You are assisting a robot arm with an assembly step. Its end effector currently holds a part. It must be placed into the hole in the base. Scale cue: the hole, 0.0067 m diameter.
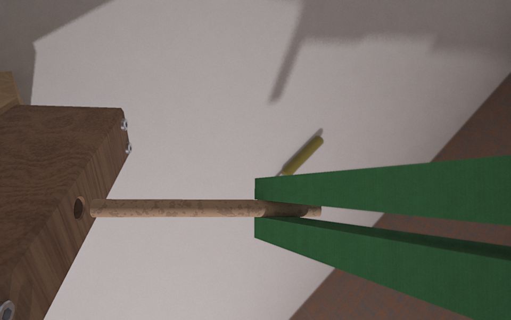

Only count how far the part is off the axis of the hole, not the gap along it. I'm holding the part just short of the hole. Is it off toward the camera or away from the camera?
It's off toward the camera.

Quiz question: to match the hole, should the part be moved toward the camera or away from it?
Away from it
